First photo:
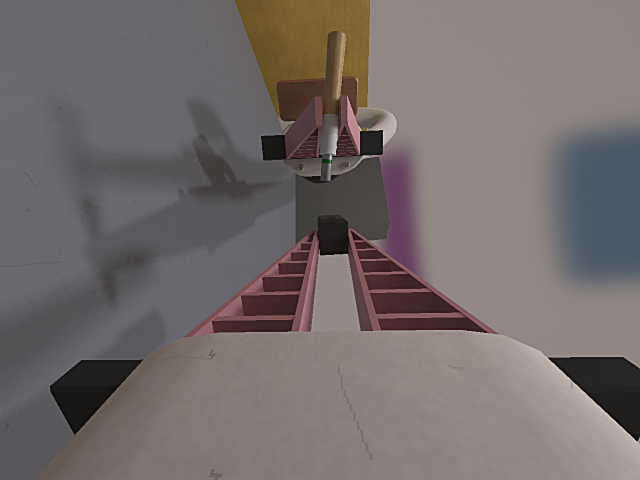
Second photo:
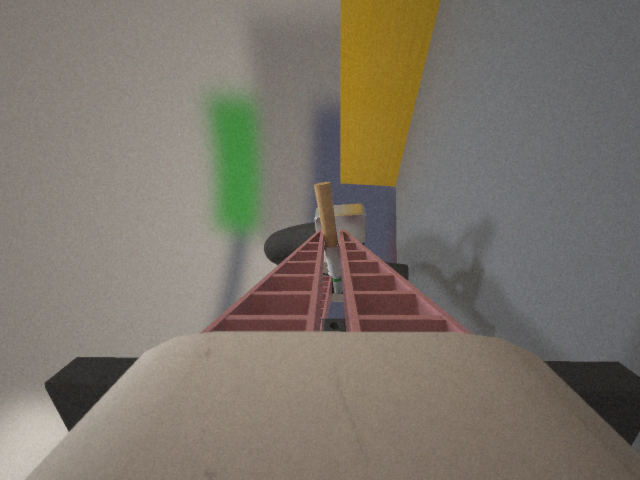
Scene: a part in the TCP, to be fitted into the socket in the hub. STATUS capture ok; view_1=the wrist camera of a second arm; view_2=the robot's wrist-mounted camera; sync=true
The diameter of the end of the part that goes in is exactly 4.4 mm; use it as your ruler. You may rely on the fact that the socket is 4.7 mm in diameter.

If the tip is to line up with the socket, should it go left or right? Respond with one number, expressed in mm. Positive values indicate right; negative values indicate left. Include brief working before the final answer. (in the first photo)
Tip at [325, 180], socket at [331, 217]
Gap along the axis ≈ 16.6 mm
Pushed straight in, it lands at [327, 219]
Its miss has a component of 4.3 px left
Scale that way ≈ 2.2 px/mm
Offset = 4.3 / 2.2 = 2.0 mm
Answer: 2.0
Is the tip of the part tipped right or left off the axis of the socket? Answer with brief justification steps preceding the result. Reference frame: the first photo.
Tip at [325, 180]
50 mm back along its center line: [335, 50]
If it were straight, that would be at [319, 50]
The difference has a component of 16.3 px right
At about 2.54 px/mm, that's 16.3 / 2.54 = 6.4 mm
Its rear end leans asin(6.4 / 50) = 7° that way, so its tip points left
Answer: Left
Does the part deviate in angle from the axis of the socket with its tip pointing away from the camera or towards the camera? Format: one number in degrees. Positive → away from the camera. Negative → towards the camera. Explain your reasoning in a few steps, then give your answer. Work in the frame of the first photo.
If it were straight, the part would be seen about 93° from end-on
It's seen about 93° from end-on
Its rear end leans 93 - 93 = 0°
Answer: 0
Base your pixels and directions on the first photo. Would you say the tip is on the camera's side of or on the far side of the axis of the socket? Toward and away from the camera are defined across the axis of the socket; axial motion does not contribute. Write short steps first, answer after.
The first photo: tip at [325, 180], socket at [331, 217]
The second photo: tip at [338, 291], socket at [334, 325]
Let g be the gap along the axis, d the offset away from the first photo's camera, and s the offset to the right in the first photo
s ≈ -1.9 mm
In the first photo it looks 16.0 mm out along the axis: 1.0 g + 0.09 d = 16.0
In the second photo it looks 16.4 mm out along the axis: 0.76 g - 0.65 d + 0.03 s = 16.4
Solving: g = 16.5 mm, d = -6.0 mm
Answer: Camera's side
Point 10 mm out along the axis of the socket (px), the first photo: [330, 196]
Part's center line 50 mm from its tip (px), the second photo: [323, 194]
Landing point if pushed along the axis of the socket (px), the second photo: [338, 318]
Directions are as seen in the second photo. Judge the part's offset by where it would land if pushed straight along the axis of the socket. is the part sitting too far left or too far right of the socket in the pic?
too far right
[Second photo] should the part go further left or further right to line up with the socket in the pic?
further left
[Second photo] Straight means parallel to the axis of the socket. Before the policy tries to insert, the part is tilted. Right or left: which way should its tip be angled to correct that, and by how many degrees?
Left, 7 degrees
